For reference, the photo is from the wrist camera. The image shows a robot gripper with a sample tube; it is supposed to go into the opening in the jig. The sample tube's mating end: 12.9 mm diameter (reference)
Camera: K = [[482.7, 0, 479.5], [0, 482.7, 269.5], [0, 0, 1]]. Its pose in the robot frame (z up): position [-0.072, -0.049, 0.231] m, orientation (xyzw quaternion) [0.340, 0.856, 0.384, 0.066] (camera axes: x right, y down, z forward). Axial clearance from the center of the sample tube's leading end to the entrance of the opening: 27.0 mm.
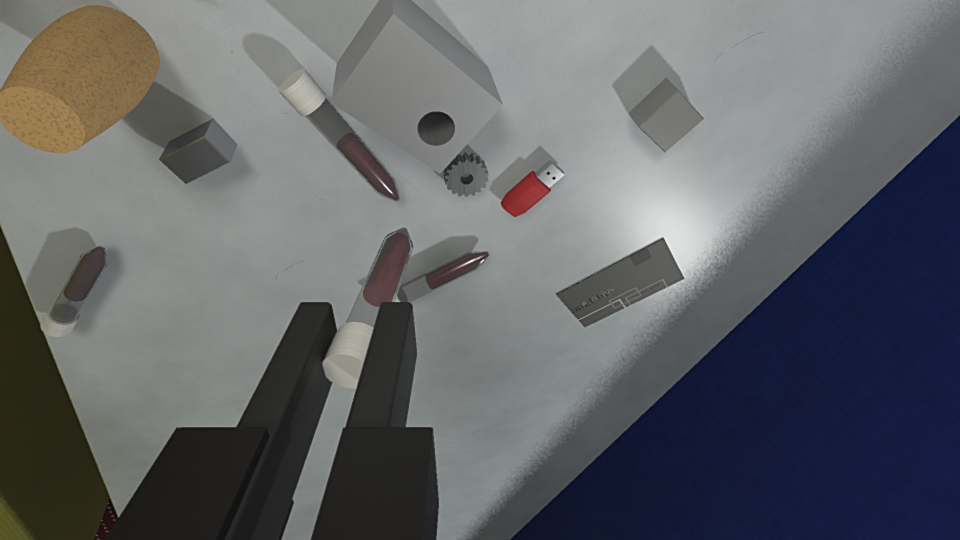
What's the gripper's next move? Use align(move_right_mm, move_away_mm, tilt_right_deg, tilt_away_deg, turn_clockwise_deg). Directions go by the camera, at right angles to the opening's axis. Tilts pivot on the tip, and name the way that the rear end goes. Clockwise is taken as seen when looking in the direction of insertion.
align(18.6, -32.5, 14, 9, 0)
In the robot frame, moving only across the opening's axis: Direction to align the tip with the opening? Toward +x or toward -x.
-x
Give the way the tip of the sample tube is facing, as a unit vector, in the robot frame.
[-0.09, 0.26, -0.96]
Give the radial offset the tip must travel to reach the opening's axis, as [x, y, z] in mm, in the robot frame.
[-35.1, -13.2, 0.0]
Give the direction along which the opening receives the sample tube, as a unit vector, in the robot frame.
[0.00, 0.00, -1.00]
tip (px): (404, 230)
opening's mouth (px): (436, 129)
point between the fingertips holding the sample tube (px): (360, 329)
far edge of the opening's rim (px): (437, 145)
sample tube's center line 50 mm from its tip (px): (373, 305)
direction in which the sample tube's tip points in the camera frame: [0.09, -0.60, 0.80]
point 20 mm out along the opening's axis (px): (440, 153)
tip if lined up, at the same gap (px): (442, 163)
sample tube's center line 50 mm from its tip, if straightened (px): (409, 318)
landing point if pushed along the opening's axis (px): (401, 194)
